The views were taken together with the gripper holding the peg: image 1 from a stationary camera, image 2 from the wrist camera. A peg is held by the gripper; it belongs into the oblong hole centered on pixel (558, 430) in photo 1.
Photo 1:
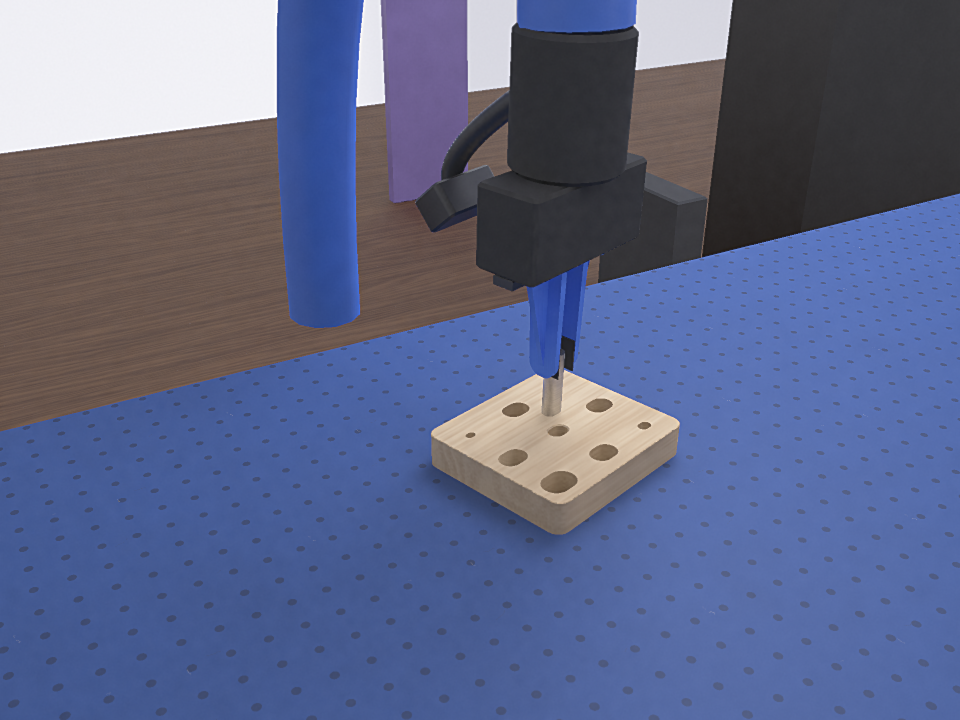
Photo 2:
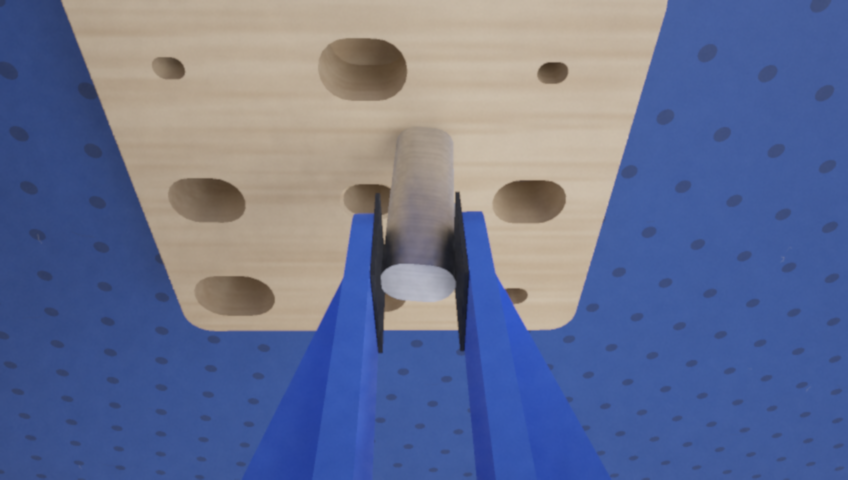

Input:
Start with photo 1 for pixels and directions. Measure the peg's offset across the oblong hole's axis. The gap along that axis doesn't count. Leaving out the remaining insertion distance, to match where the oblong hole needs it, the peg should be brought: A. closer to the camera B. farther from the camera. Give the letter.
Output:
A
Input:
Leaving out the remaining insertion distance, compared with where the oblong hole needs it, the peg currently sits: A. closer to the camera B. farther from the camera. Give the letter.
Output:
B
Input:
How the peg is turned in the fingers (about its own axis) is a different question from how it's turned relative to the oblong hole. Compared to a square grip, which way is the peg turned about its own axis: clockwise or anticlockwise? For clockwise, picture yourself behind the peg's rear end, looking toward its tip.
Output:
Clockwise
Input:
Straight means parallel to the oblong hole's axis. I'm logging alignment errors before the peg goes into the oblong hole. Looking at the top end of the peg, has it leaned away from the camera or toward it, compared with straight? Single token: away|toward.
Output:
toward
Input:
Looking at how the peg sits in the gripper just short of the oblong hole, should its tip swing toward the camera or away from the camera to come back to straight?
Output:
Its tip should swing 5° toward the camera.
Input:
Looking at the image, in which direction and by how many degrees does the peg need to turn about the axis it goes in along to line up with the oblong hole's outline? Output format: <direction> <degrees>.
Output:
counterclockwise 4
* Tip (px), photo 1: (551, 410)
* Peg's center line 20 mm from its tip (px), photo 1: (552, 384)
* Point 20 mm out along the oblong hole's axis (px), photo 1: (559, 402)
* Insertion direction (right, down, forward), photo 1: [0.00, 0.88, 0.48]
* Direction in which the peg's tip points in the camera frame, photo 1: [-0.01, 0.84, 0.55]
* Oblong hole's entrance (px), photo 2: (369, 201)
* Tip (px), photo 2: (424, 145)
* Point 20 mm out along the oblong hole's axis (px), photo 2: (365, 253)
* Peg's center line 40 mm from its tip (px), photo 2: (418, 268)
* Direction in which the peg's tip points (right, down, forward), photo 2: [0.03, -0.69, 0.72]
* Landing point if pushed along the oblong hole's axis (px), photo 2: (424, 143)
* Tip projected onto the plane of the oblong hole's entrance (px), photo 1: (551, 411)
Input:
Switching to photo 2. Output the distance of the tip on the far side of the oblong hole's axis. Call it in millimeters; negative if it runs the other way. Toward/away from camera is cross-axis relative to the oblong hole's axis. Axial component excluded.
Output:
-17.7
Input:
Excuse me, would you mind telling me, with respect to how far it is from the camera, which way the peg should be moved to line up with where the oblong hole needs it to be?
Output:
Farther from the camera
